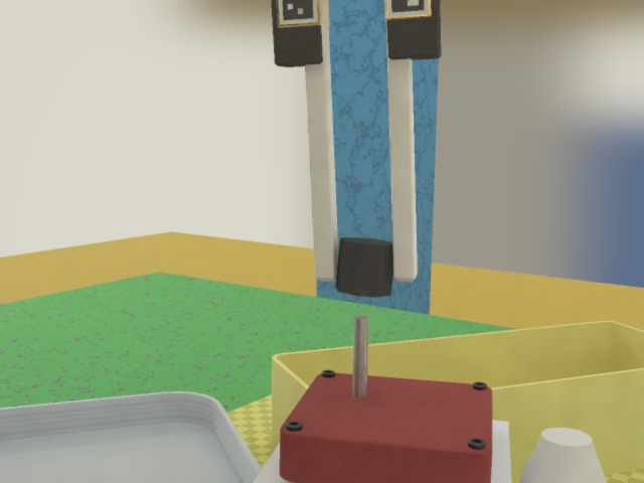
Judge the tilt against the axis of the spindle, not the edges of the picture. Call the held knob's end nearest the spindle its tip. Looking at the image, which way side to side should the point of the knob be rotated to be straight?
Right

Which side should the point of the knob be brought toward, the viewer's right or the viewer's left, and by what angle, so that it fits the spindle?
The viewer's right, 4.6°

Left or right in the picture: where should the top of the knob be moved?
Left

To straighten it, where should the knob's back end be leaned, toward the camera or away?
It should be leaned toward the camera.

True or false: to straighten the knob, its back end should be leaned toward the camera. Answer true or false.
true
